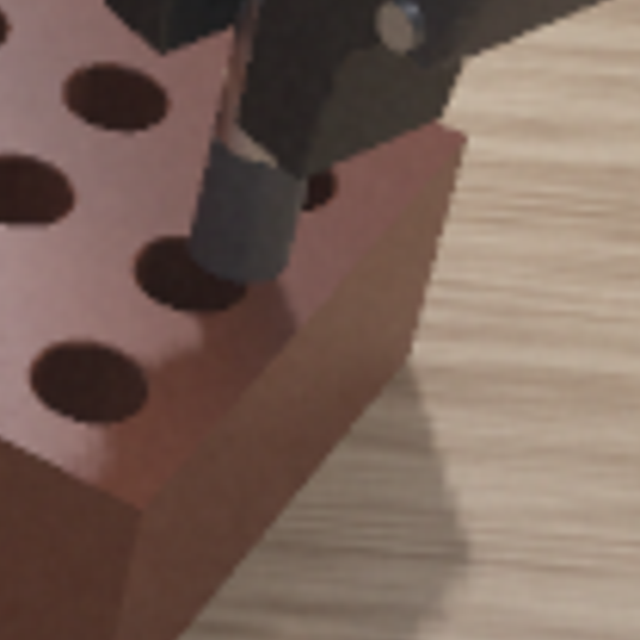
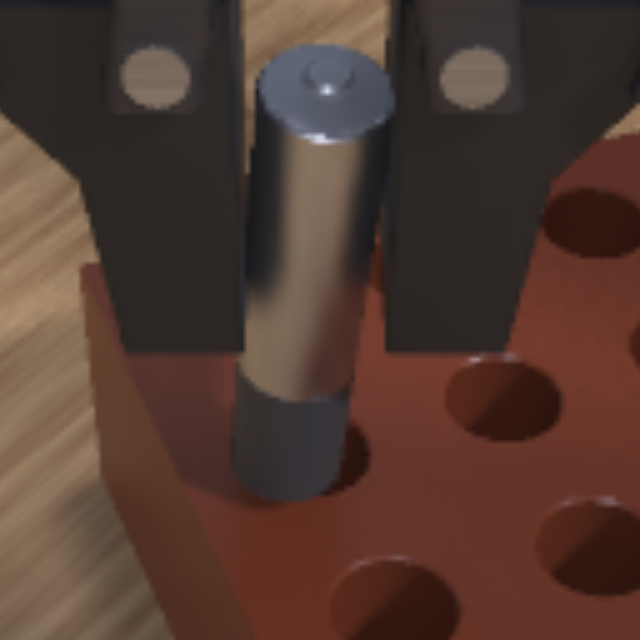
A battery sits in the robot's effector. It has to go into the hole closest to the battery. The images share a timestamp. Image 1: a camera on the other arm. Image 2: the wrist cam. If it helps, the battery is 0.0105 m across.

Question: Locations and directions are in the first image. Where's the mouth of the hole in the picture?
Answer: x=190, y=273

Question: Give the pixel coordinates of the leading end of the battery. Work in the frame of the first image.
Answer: x=237, y=255

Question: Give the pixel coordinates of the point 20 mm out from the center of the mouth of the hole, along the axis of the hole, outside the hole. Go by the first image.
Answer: x=221, y=121

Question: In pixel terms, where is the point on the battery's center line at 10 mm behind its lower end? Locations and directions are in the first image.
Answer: x=255, y=175

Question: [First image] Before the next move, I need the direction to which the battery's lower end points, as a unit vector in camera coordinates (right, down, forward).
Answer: [-0.12, 0.84, 0.52]

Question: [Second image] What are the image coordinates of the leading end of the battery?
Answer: x=285, y=460

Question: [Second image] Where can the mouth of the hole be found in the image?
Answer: x=309, y=450

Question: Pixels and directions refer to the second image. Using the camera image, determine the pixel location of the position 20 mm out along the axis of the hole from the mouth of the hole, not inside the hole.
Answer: x=314, y=293

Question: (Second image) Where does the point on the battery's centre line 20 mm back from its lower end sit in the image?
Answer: x=301, y=314

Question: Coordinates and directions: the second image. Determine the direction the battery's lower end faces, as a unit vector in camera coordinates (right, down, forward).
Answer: [-0.08, 0.49, 0.87]

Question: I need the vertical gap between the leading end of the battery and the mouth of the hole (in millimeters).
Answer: 2.6

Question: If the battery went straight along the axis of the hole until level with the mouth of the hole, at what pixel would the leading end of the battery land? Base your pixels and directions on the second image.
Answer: x=284, y=479

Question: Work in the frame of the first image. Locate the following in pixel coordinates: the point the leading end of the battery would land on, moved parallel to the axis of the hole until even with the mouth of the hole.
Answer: x=232, y=275

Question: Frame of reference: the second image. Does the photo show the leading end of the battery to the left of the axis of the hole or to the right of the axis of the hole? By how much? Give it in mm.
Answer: 2.3 mm left

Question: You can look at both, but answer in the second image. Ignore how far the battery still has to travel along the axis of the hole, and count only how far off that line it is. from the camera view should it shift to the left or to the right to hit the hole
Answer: to the right

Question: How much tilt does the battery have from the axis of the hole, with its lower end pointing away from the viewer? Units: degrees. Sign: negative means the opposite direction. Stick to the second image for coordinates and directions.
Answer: 4.7

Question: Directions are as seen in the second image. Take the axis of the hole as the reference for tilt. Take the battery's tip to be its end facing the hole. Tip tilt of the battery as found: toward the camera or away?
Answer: As found, the tip is tilted 4.7° away from the camera.

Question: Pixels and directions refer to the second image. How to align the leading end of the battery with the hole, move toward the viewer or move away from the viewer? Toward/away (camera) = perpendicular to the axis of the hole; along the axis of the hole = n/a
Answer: away

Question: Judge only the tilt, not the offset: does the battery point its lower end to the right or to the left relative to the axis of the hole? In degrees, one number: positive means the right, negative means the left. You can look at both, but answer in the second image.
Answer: -3.4
